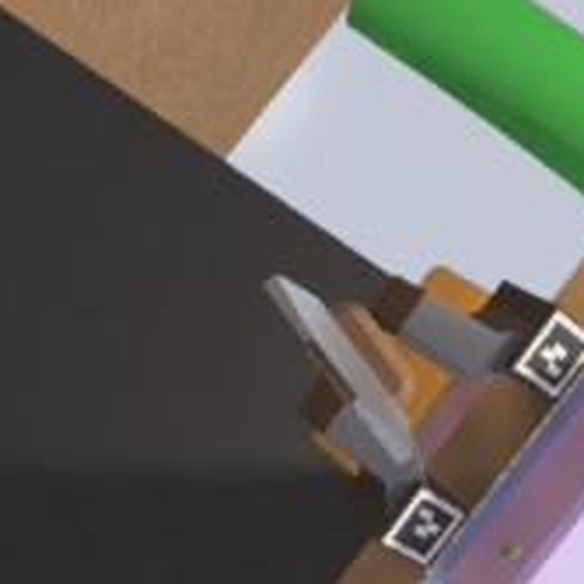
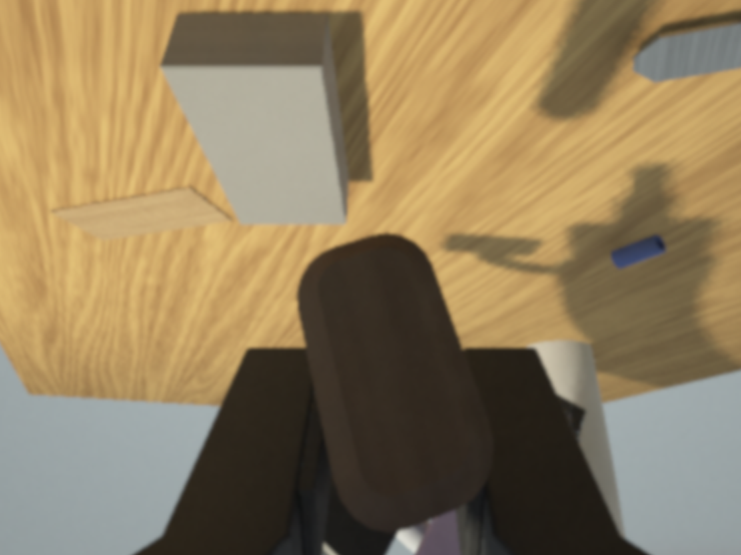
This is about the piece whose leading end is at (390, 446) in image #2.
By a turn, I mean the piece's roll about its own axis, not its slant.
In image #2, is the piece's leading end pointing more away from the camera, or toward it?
away

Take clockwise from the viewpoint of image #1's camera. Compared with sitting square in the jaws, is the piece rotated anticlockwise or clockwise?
clockwise
